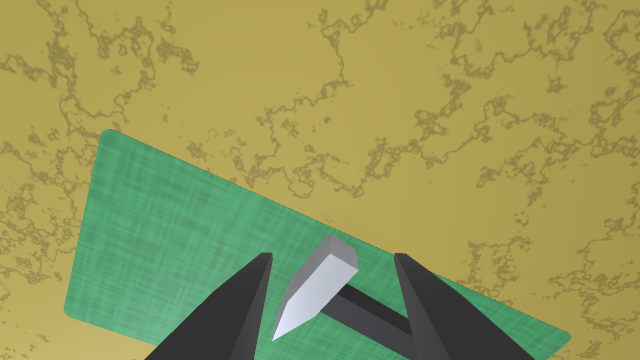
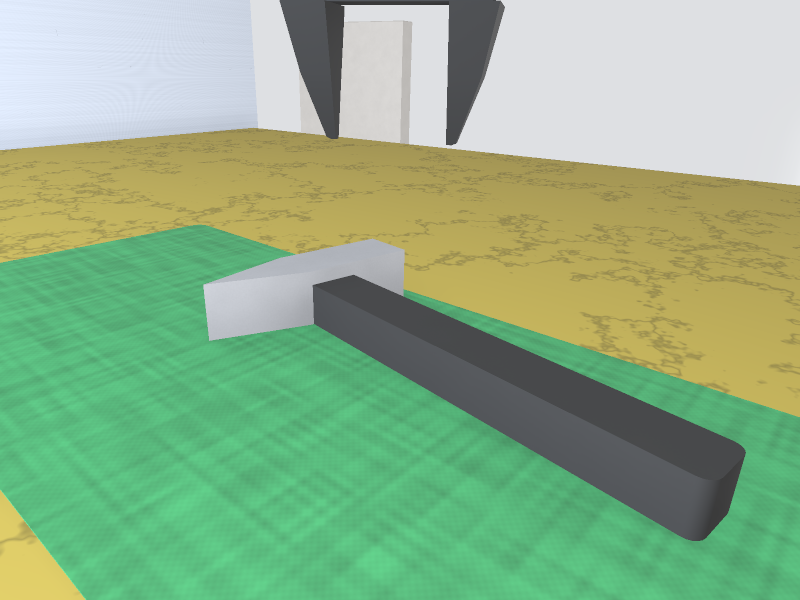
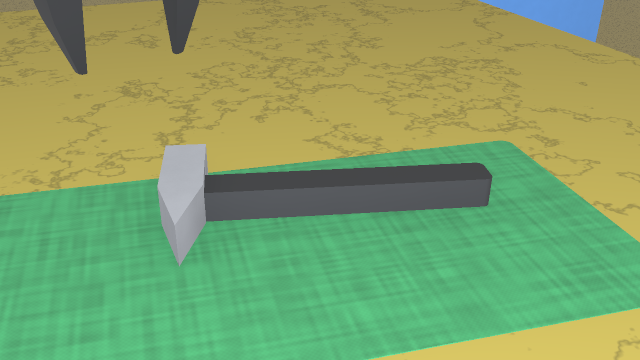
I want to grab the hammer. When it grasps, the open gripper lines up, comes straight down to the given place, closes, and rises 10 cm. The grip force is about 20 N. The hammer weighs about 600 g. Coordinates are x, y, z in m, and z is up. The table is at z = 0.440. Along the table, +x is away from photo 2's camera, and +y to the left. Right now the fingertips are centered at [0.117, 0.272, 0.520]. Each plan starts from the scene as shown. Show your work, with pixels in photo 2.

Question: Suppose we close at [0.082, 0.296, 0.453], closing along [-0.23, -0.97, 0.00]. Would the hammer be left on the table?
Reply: Open fingertips: [294, 256] and [404, 267]
Their height above the table: 0.013 m
Way in: clear.
The fingers overlap it by 0.015 m from their tips.
They meet a corner or a slope.
That's too steep for friction to hold.
Answer: Yes.

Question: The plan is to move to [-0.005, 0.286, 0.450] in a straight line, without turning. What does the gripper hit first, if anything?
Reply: Path of the gripper's tip: [390, 141] to [353, 327]
Height above the table: 0.080 m to 0.010 m
After 0.106 m, a finger hits the hammer at [301, 261].
Answer: The hammer
